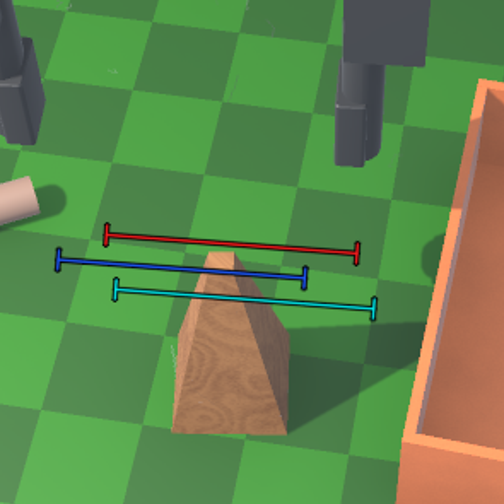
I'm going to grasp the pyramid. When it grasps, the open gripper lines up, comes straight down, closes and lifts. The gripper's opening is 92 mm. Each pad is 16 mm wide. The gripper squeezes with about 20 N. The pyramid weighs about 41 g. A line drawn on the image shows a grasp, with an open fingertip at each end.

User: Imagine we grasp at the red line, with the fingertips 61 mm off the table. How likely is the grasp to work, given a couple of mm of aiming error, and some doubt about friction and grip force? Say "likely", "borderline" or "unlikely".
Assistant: unlikely
